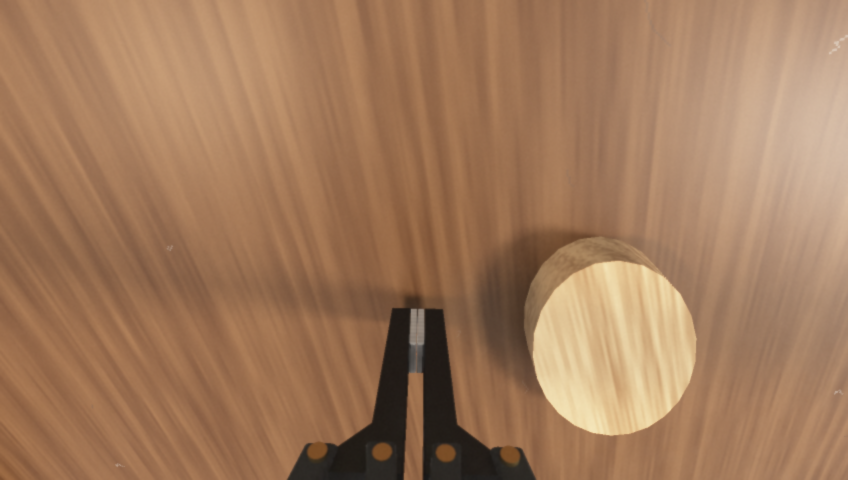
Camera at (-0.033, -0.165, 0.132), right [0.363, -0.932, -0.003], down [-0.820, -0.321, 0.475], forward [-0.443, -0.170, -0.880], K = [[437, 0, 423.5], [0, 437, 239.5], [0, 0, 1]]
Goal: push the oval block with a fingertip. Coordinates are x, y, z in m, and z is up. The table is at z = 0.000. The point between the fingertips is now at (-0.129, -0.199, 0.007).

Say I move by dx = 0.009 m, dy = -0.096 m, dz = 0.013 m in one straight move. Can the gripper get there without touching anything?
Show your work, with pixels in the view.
Path of the gripper's tip: (417, 322) to (671, 403)
Height above the table: 0.007 m to 0.020 m
After 0.033 m, a finger hits the oval block at (533, 346).
Answer: No.
